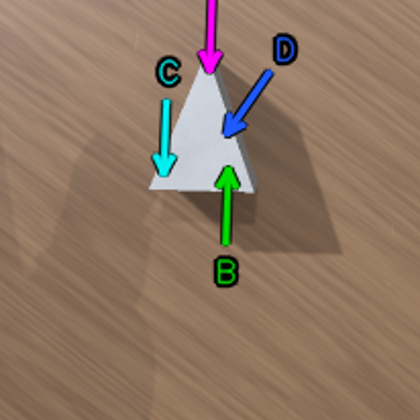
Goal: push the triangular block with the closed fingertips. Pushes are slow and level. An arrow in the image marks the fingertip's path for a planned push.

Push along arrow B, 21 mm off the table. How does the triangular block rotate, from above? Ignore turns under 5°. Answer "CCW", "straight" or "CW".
CCW
